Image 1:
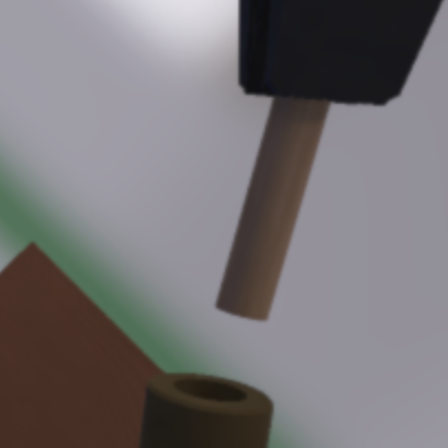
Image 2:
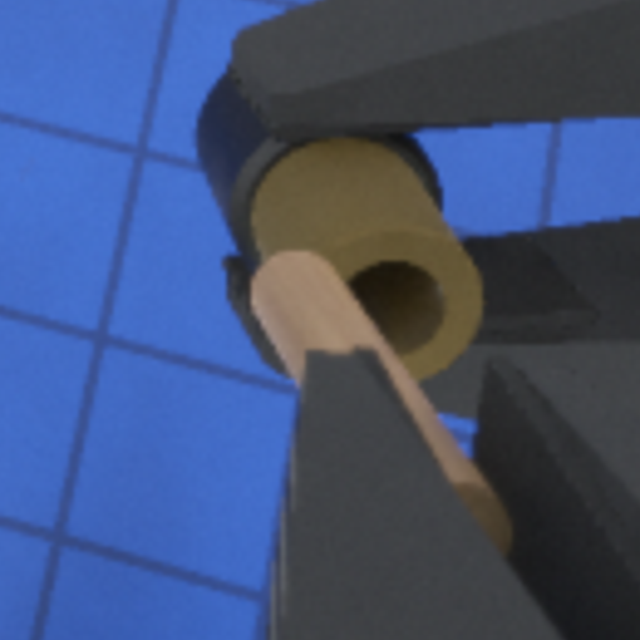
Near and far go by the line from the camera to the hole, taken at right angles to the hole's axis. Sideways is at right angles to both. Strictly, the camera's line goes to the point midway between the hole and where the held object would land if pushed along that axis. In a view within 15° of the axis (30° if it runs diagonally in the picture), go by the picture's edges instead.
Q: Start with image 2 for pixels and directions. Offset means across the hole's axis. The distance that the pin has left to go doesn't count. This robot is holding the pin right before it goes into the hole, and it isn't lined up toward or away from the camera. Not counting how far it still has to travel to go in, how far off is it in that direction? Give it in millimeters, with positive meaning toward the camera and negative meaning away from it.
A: +8 mm
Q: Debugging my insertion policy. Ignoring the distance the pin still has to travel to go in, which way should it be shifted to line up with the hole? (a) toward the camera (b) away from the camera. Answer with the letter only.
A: b
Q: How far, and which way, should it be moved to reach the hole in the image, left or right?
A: 5 mm right
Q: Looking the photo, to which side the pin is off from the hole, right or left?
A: Left
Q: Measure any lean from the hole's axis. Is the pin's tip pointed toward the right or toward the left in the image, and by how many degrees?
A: Toward the left, 4°
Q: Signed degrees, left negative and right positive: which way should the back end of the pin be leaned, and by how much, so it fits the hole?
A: -4°
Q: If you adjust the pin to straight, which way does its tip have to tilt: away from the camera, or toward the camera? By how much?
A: Toward the camera, 6 degrees
